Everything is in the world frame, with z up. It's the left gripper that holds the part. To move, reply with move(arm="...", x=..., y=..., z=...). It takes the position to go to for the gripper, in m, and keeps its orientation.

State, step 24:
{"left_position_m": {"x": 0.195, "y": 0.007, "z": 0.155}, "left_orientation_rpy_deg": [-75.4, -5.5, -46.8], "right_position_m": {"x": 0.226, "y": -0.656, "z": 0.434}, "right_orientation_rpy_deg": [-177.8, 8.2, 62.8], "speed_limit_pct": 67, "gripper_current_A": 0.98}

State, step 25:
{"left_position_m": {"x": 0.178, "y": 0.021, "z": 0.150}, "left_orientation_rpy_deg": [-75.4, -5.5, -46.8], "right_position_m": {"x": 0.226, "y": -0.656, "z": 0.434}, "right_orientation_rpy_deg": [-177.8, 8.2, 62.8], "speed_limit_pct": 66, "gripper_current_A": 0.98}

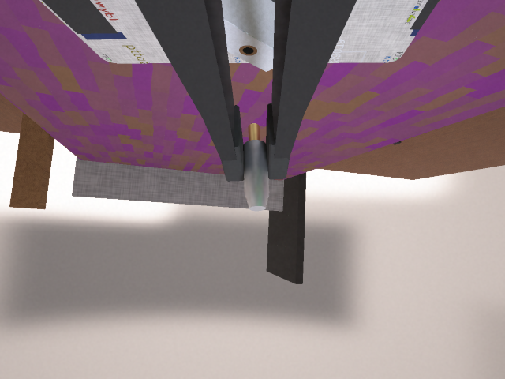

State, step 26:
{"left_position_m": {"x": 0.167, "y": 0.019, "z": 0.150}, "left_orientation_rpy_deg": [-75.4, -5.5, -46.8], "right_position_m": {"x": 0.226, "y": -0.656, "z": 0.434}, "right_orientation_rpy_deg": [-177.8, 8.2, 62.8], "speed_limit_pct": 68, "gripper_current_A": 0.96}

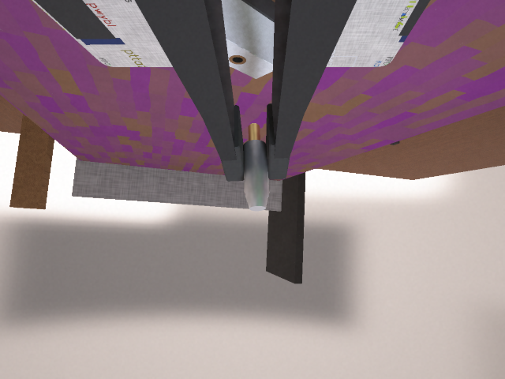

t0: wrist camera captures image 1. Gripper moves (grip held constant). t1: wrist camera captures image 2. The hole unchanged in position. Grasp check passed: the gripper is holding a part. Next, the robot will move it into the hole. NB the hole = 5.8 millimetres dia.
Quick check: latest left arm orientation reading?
[-75.4, -5.5, -46.8]
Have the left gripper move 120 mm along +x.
move(arm="left", x=0.287, y=0.019, z=0.150)
